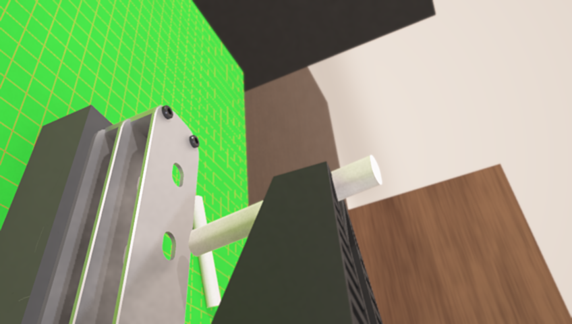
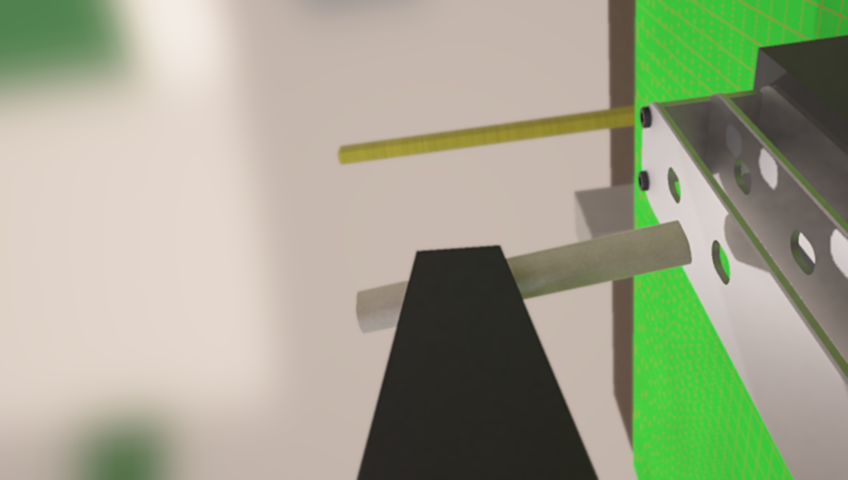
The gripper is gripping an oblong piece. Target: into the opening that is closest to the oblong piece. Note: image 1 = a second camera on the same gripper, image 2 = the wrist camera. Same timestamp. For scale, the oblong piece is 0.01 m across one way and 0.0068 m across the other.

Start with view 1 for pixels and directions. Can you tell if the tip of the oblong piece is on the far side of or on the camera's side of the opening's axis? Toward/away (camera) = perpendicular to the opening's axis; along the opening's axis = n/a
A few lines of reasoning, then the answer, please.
View 1: tip at (195, 243), opening at (169, 245)
View 2: tip at (683, 241), opening at (720, 262)
Let g be the gap along the axis, d the offset away from view 1's camera, and s the offset downward in view 1
s ≈ 1.8 mm
In view 1 it looks 8.7 mm out along the axis: 0.84 g + 0.54 d = 8.7
In view 2 it looks -4.9 mm across the axis (down is positive): -1.0 d + 0.04 s = -4.9
Solving: g = 7.2 mm, d = 5.0 mm
Final answer: far side

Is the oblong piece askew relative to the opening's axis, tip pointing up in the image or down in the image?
down

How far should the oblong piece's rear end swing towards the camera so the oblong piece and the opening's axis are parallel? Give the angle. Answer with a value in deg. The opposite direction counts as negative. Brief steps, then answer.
If it were straight, the oblong piece would be seen about 60° from end-on
It's seen about 55° from end-on
Its rear end leans 60 - 55 = 5° towards the camera, so its tip points away from the camera
Final answer: -5

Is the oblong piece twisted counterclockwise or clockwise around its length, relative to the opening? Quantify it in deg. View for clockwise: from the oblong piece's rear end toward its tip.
clockwise, 8°

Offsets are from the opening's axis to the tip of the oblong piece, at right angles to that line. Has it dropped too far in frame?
Yes

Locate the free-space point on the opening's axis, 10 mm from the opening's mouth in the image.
(194, 237)

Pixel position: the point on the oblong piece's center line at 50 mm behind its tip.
(323, 191)

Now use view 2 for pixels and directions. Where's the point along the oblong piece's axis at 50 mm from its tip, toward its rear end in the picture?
(440, 294)

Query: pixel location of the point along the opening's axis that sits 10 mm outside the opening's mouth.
(670, 268)

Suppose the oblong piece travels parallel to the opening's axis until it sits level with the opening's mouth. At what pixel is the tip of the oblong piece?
(720, 237)

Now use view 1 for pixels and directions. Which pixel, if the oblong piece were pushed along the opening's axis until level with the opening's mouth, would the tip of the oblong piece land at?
(178, 248)
